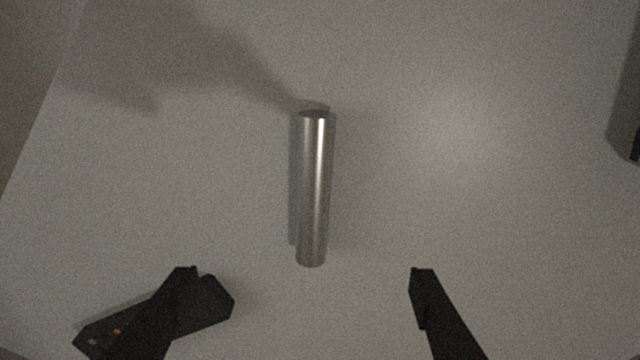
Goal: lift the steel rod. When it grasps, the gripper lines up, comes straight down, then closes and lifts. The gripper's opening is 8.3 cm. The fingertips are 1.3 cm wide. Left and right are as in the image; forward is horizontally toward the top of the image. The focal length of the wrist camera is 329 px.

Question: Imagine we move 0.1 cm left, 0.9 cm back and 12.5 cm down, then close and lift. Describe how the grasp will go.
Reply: It's held firmly, and lifts cleanly.
